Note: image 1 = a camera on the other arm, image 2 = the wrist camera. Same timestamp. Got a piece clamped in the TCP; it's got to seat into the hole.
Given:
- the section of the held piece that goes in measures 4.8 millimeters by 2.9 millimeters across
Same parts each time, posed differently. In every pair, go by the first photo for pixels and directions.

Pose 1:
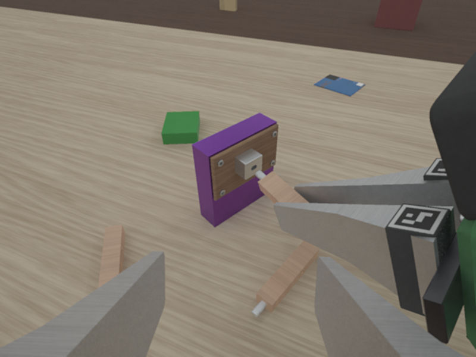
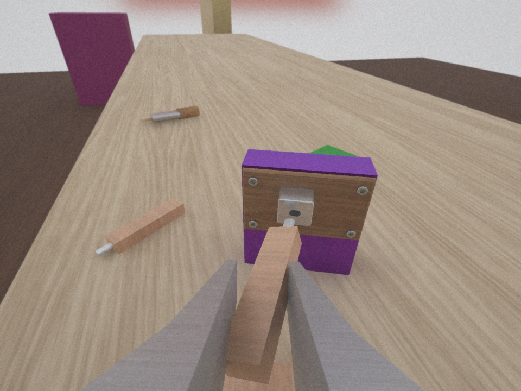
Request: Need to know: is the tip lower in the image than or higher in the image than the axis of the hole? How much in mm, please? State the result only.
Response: lower, 1.5 mm
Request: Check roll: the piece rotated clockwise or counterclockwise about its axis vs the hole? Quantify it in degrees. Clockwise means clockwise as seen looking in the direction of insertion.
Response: counterclockwise, 16.2°
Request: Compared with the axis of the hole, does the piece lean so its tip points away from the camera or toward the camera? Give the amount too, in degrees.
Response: away, 5.0°
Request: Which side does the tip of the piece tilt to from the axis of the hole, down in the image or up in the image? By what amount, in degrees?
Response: up, 6.6°
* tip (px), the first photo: (257, 172)
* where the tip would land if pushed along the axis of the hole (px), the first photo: (251, 168)

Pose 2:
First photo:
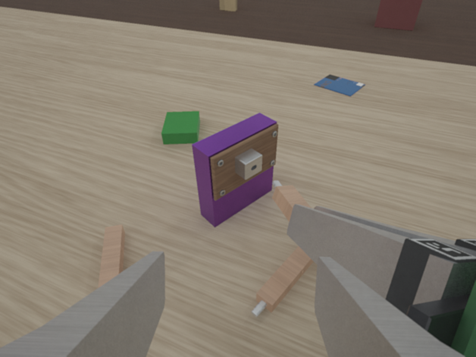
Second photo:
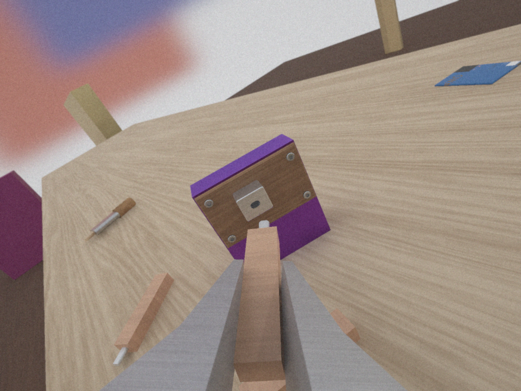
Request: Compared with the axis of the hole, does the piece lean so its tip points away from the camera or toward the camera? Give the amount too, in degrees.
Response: away, 13.6°
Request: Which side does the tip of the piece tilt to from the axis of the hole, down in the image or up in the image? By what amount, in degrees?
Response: up, 14.0°
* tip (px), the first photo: (275, 182)
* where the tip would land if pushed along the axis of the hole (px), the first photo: (252, 167)

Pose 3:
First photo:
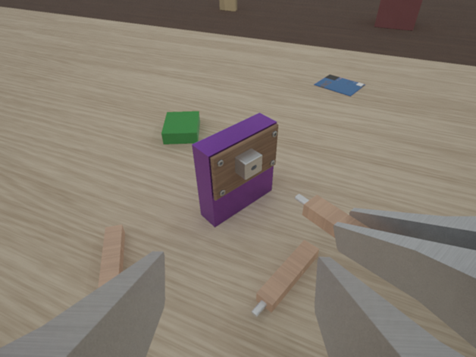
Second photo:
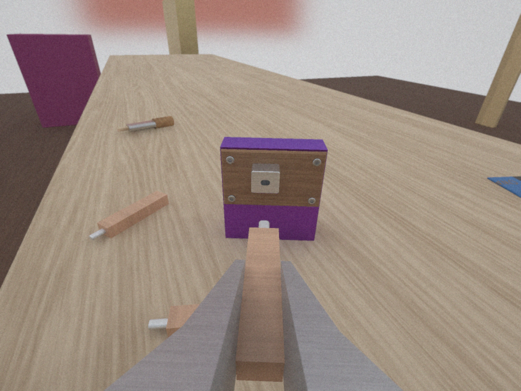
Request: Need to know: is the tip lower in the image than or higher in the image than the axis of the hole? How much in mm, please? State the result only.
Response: 0.0 mm
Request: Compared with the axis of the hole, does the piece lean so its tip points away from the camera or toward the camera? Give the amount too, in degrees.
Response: 0.0°
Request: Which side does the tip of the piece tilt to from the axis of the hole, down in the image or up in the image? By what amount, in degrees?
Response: 0.0°
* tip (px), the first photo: (297, 196)
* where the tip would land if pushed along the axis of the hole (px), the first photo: (254, 167)

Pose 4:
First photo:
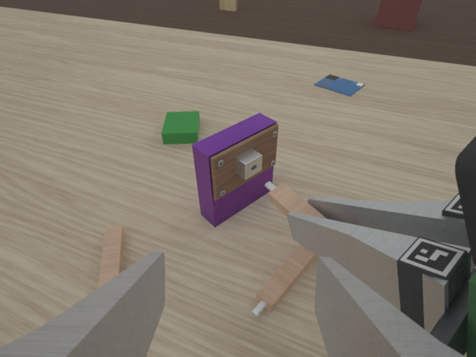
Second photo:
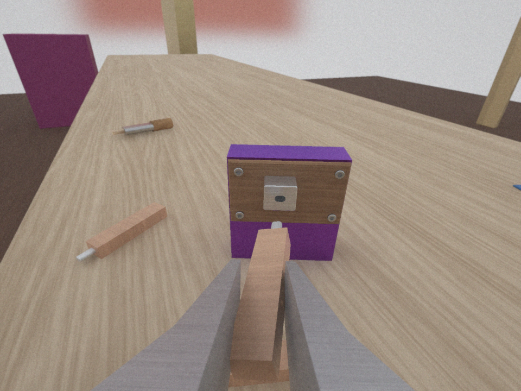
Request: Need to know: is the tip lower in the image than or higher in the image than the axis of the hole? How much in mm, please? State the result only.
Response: lower, 4.2 mm
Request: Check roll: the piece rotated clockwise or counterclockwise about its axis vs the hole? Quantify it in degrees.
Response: counterclockwise, 13.0°
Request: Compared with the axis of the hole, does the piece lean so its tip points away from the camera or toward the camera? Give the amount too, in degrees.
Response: away, 4.8°
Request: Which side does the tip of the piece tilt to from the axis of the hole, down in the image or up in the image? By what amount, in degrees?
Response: up, 5.4°
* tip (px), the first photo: (267, 184)
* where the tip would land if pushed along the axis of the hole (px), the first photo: (252, 173)

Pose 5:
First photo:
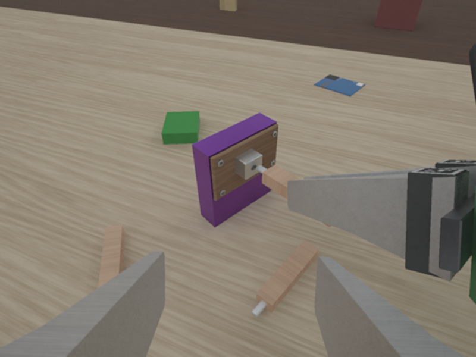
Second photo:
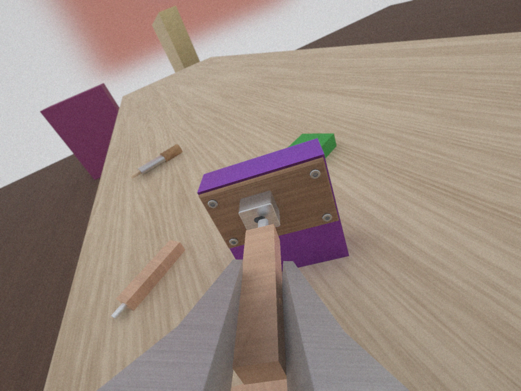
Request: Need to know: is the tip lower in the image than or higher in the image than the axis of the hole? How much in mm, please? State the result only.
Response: higher, 1.7 mm
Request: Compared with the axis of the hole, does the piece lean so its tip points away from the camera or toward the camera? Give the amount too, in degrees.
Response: away, 1.6°
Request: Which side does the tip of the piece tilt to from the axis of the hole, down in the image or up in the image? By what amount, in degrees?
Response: down, 1.4°
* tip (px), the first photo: (258, 167)
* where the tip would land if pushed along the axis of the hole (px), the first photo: (256, 165)
